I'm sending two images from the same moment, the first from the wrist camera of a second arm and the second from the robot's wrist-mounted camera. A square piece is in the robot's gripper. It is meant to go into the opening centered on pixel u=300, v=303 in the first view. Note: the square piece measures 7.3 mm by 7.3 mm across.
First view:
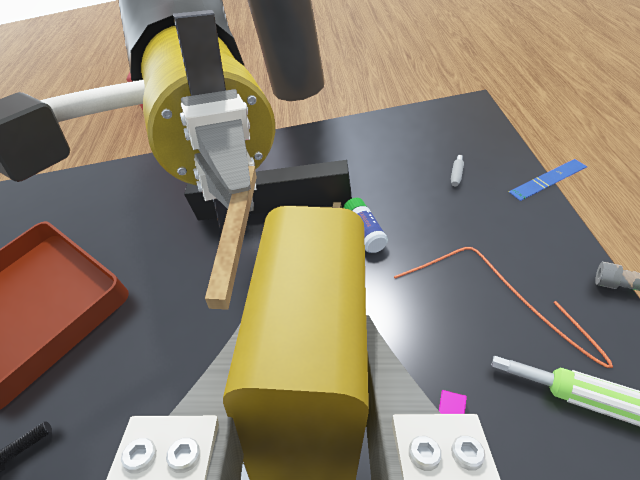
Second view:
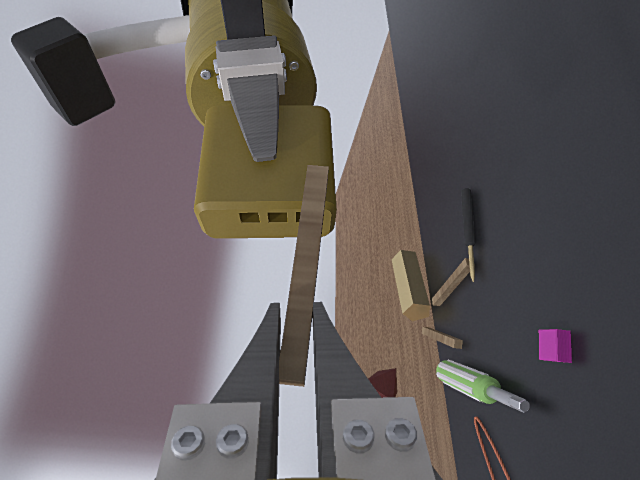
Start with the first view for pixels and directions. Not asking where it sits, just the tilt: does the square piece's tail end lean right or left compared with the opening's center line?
left
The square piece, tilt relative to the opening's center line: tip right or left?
right
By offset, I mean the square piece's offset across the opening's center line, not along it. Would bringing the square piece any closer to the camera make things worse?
No
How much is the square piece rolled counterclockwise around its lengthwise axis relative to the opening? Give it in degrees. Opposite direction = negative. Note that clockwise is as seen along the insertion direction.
0.8
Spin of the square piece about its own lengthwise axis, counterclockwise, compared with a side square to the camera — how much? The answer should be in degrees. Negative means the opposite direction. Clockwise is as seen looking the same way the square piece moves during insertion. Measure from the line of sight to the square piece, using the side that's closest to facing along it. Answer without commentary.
-16.7
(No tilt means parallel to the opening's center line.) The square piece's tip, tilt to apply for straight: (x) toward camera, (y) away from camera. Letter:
x
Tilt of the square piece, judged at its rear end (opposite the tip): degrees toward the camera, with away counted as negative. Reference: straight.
7.4°
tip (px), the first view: (216, 304)
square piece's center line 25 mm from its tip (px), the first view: (229, 250)
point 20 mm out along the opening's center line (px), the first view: (305, 262)
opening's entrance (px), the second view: (305, 217)
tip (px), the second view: (317, 172)
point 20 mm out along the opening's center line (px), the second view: (306, 260)
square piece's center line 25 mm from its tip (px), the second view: (310, 232)
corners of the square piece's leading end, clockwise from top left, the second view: (307, 164), (328, 166), (327, 179), (307, 177)
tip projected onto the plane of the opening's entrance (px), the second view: (317, 170)
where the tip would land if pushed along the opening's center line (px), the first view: (216, 305)
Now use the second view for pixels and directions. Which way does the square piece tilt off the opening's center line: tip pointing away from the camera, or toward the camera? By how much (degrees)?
away, 0.9°
